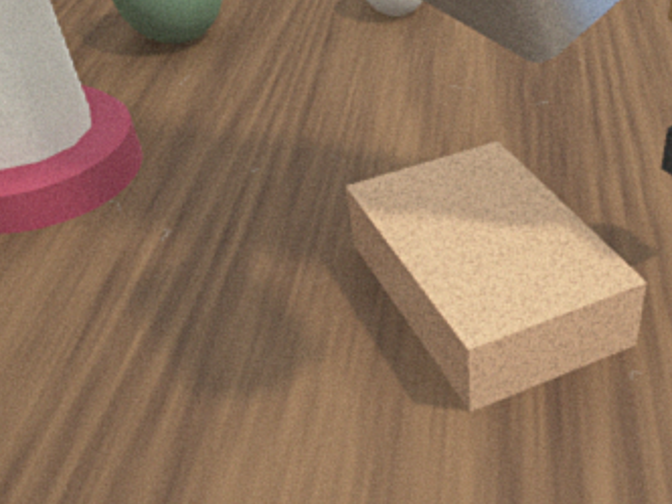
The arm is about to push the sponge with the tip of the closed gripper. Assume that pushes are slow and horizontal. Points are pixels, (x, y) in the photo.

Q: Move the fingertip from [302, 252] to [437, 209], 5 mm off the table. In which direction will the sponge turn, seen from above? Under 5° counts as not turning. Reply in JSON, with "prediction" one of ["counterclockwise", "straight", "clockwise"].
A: {"prediction": "clockwise"}

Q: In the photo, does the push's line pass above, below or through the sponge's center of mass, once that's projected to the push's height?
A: Above it

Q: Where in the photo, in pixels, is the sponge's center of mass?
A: [485, 262]
